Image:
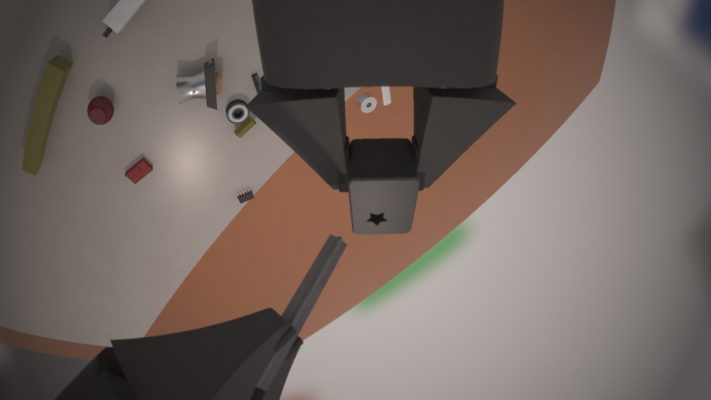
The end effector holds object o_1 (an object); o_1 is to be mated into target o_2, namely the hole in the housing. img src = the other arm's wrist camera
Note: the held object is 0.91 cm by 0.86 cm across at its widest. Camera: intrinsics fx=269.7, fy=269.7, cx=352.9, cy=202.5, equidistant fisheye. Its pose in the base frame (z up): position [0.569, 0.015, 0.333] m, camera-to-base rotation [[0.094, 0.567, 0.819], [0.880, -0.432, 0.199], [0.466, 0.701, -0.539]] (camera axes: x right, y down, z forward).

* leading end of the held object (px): (337, 240)
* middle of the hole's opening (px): (376, 218)
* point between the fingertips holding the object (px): (288, 325)
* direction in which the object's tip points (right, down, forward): [0.38, -0.65, 0.65]
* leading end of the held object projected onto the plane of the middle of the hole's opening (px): (338, 230)
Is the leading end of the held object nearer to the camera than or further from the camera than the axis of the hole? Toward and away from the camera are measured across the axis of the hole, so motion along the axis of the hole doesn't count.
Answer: further
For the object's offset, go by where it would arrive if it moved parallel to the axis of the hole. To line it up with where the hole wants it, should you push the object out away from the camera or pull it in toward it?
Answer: Pull in
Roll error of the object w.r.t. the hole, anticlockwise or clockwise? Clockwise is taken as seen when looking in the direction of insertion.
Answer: anticlockwise
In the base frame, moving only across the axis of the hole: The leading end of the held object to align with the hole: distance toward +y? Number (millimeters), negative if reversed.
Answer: 16.3
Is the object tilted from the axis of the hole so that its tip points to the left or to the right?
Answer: right
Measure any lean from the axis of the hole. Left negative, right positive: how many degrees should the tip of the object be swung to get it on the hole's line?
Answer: -21°
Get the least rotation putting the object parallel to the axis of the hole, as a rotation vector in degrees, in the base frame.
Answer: [-21, 6, 1]
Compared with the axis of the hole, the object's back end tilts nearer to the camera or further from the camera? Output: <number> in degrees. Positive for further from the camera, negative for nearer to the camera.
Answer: -4
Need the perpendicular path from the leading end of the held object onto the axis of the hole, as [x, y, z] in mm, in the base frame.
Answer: [-7.7, 16.3, 7.9]
